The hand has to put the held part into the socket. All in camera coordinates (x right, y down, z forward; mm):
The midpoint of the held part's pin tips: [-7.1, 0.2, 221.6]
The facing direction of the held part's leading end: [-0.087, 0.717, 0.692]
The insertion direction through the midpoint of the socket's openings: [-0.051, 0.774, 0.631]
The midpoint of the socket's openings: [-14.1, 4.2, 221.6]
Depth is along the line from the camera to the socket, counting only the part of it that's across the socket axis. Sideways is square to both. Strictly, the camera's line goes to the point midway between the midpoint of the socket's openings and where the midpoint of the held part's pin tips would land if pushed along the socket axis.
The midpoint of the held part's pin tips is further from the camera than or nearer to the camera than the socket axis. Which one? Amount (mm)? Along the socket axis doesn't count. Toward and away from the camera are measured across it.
Further, 2.4 mm
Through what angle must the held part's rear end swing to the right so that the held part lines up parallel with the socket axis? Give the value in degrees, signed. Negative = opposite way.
-2
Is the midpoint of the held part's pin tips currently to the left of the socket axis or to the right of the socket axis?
Right
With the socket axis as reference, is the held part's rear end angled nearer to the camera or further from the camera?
Nearer
